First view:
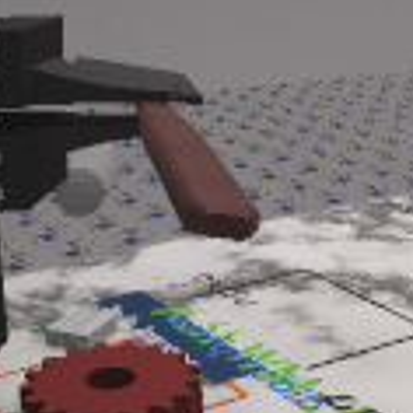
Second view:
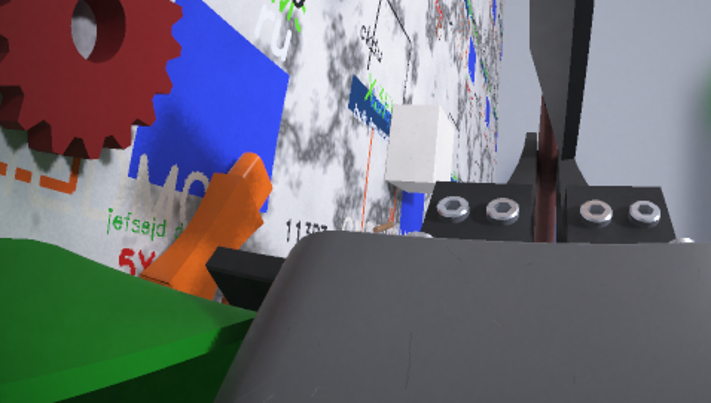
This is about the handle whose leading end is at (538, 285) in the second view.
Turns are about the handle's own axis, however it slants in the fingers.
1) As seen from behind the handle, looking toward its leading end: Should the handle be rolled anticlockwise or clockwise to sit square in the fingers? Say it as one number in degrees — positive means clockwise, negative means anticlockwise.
12

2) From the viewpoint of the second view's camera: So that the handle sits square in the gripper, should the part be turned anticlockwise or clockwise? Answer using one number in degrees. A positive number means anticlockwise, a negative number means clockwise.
-12

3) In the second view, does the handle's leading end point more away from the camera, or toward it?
away

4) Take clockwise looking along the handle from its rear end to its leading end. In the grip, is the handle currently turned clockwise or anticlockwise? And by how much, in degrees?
anticlockwise, 12°

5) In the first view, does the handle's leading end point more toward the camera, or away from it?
toward

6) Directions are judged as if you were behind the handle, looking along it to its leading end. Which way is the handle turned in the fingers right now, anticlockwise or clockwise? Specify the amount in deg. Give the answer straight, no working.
anticlockwise, 12°
